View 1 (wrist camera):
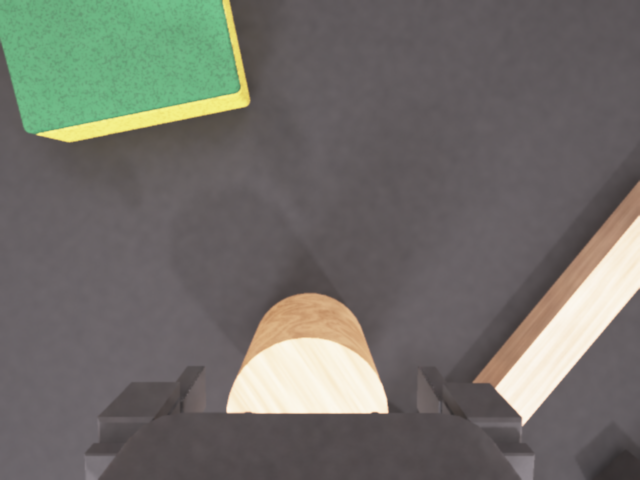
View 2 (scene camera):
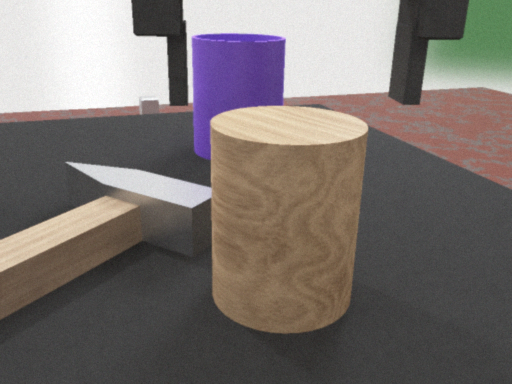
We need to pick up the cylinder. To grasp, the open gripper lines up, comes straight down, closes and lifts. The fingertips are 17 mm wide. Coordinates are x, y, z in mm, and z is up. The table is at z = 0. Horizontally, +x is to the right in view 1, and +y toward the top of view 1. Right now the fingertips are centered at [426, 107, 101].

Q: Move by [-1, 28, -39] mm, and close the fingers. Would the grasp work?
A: No

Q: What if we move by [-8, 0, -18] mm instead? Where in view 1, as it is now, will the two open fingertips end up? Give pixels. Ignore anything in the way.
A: [197, 368] and [389, 369]

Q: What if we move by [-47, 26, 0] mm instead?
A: [81, 322] and [298, 323]

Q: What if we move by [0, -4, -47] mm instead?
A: [228, 354] and [395, 354]

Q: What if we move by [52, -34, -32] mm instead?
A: [332, 425] and [507, 425]
